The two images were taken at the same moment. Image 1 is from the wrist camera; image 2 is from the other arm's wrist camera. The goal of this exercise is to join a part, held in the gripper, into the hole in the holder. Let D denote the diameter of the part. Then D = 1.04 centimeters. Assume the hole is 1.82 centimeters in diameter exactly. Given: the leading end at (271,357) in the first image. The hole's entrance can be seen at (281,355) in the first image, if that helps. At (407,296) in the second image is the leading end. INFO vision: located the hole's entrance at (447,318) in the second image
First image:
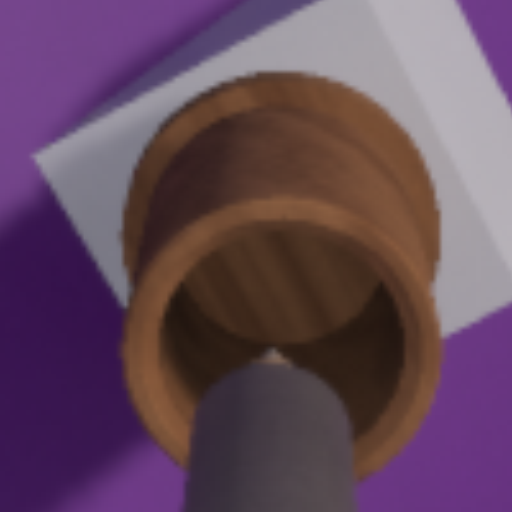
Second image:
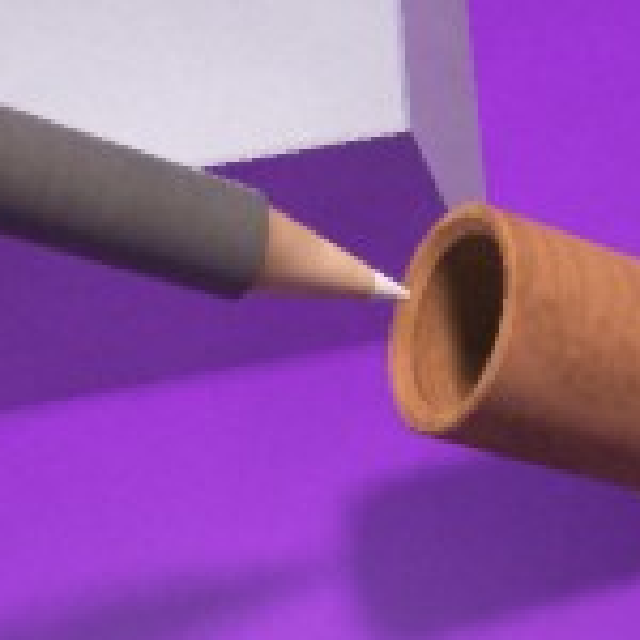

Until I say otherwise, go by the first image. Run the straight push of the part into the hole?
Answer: Yes. It's lined up and straight, so guide it straight in.
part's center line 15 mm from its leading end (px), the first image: (270,433)
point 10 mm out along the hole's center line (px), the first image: (281,403)
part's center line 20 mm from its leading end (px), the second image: (197,231)
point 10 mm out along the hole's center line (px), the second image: (350,288)
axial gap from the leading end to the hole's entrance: 0.004 m
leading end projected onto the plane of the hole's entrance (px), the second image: (444,308)
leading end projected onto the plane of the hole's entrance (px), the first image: (271,339)
